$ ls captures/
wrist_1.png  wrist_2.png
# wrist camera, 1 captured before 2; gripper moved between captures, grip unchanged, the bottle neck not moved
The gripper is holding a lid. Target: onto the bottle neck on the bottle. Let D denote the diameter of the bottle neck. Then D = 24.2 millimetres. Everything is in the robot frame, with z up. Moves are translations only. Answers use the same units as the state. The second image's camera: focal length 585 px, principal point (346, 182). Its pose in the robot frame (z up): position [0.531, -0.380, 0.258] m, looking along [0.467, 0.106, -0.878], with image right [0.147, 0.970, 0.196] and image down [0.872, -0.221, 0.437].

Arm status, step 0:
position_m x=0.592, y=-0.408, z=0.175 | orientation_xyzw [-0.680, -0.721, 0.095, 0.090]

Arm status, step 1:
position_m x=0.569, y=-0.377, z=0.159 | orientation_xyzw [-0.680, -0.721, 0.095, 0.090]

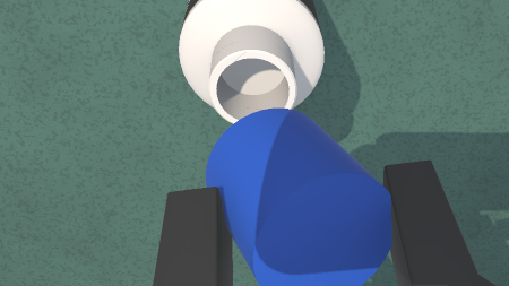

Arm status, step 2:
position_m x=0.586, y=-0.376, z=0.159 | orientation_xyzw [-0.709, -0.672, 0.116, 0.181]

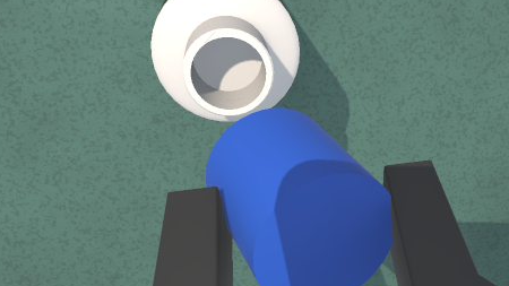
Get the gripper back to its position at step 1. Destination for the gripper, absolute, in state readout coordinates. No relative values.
x=0.569, y=-0.377, z=0.159
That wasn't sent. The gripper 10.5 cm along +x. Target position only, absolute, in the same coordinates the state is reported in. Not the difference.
x=0.691, y=-0.376, z=0.159
